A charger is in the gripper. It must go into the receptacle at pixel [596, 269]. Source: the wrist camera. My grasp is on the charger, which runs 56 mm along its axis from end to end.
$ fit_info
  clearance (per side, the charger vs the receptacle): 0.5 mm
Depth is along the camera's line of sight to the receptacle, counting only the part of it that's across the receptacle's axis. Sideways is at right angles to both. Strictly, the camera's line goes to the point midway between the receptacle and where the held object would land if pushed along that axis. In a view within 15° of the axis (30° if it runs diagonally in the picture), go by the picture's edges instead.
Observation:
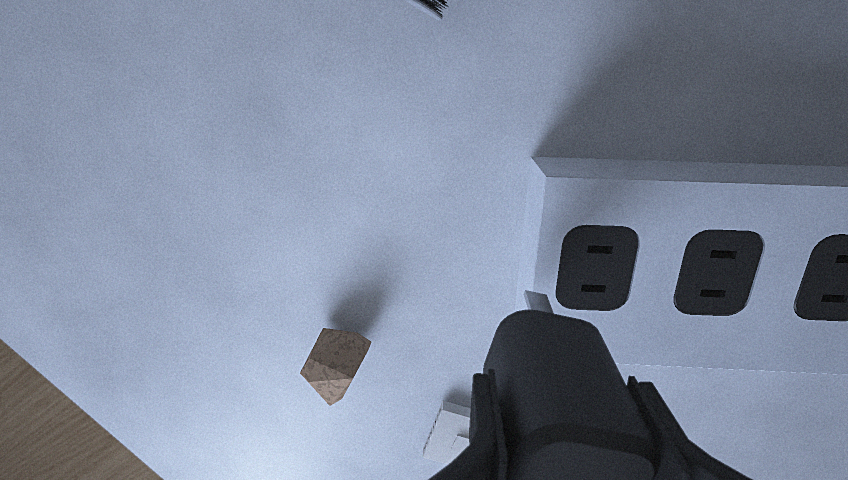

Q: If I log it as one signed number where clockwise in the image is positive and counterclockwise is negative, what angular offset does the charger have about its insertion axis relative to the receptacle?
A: 12°
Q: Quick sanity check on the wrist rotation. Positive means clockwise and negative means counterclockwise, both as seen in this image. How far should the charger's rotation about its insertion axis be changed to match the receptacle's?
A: -12°
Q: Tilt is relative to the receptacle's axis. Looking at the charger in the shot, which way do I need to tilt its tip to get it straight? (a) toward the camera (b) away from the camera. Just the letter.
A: b
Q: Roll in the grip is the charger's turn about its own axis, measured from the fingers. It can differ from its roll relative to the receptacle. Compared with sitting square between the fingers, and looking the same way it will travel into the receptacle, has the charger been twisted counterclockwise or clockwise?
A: clockwise
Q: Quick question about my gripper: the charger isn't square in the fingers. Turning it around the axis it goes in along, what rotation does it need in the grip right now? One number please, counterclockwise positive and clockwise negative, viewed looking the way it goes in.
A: 12°
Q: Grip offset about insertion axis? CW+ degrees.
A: +12°
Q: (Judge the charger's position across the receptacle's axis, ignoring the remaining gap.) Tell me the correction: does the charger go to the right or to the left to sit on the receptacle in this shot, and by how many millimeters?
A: To the right, 23.0 millimeters
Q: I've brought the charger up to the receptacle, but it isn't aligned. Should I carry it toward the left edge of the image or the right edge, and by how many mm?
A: The right edge, 23.0 mm
